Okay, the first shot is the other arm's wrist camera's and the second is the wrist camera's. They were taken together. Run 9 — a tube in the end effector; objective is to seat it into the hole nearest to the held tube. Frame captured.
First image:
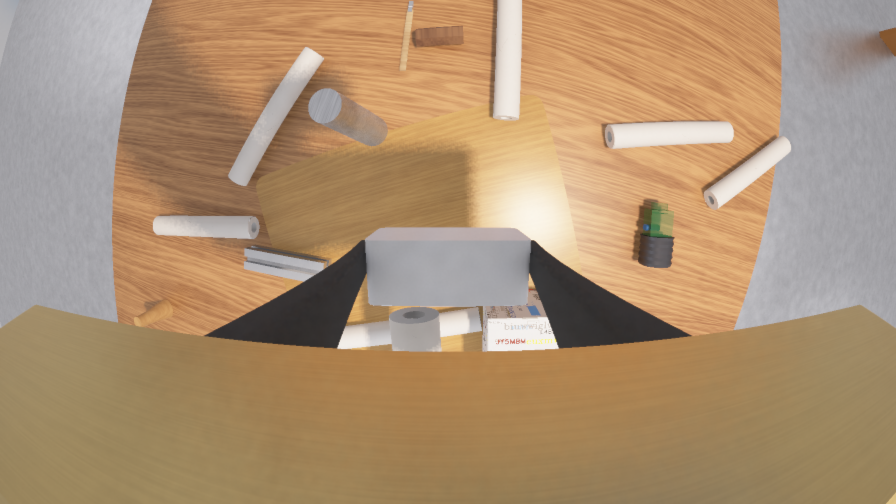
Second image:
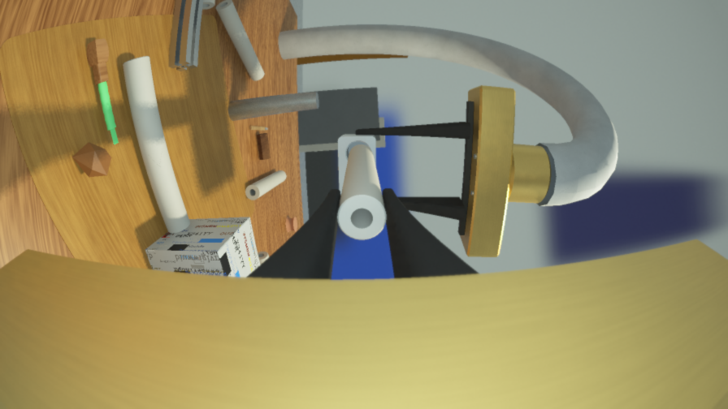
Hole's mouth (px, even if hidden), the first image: (411, 293)
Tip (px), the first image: (414, 314)
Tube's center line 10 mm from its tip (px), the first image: (415, 336)
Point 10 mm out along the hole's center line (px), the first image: (411, 315)
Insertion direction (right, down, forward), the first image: [0.00, -0.98, -0.20]
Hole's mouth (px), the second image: (358, 153)
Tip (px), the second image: (360, 156)
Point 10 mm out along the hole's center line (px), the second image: (357, 155)
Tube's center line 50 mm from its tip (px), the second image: (361, 169)
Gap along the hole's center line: 0.0088 m
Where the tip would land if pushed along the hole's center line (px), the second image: (361, 154)
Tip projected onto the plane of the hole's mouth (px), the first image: (413, 295)
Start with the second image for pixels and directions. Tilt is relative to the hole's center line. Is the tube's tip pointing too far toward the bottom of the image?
No
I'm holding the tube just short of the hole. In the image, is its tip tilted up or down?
Up
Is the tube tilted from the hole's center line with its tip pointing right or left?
Left
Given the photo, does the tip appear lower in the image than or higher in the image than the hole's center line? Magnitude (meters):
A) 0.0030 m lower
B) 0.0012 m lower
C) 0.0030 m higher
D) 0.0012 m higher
B
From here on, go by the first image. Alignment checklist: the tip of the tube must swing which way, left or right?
right
